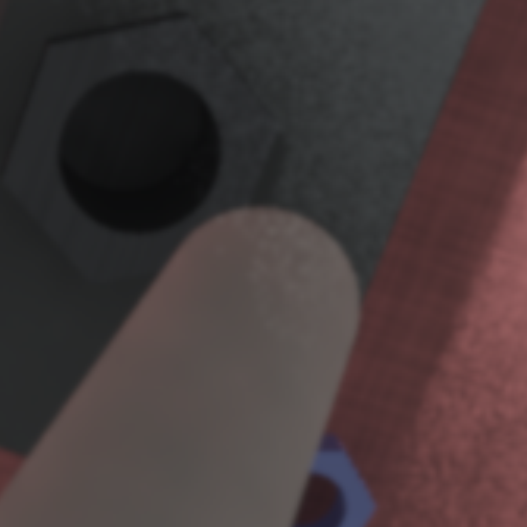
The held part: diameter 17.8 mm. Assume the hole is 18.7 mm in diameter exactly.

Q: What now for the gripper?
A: Swing the held part's rear end 12 degrees to the right, pivoting on its tip. Shift the held part 6 mm to the left and 2 mm toward the top of the picture. Then slide it straight in.
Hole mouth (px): [139, 153]
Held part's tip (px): [259, 307]
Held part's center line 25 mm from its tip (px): [225, 373]
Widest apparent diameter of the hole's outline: 166 px
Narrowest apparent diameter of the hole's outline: 161 px
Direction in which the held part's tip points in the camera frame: [0.22, -0.34, 0.91]
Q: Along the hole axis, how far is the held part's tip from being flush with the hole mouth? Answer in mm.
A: Can't tell exactly from nearly end-on: about 46 to 76 mm. A look from the side would help.
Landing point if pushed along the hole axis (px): [194, 168]
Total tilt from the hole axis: 13 degrees
